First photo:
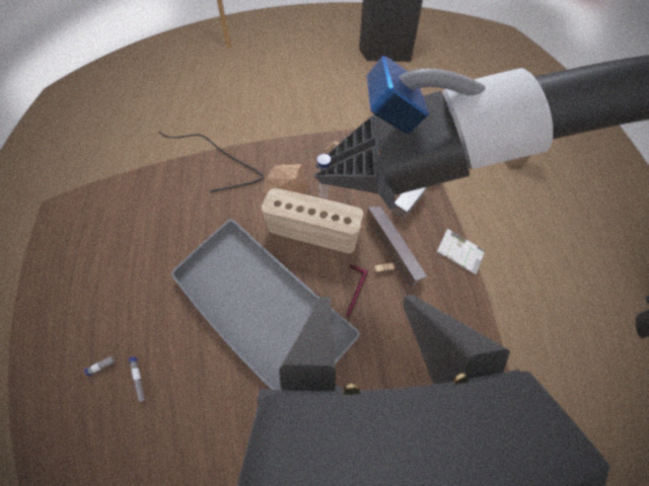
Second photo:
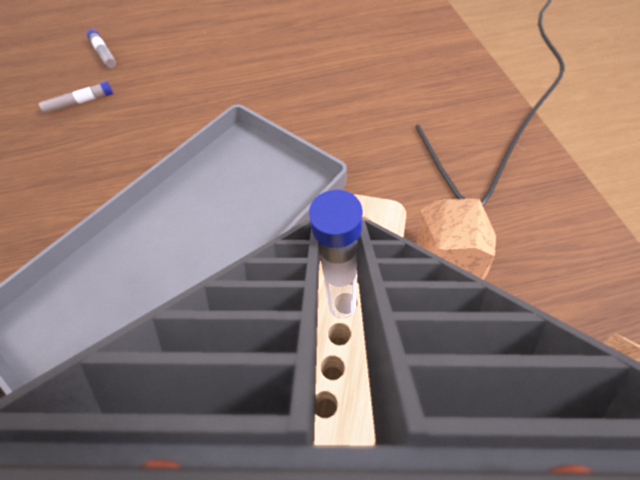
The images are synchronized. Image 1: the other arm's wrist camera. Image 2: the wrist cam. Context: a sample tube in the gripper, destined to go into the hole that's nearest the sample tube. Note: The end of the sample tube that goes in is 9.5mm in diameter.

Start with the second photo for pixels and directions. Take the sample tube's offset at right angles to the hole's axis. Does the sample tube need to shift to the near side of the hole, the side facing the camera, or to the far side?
far

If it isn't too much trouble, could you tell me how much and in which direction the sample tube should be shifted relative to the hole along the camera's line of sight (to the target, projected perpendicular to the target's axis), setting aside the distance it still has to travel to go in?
1 mm away from the camera

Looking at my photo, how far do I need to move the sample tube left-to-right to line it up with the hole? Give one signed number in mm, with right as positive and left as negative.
-1 mm

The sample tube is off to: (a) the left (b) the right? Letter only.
b

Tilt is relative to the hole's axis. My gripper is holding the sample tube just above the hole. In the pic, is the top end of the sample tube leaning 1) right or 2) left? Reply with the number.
2
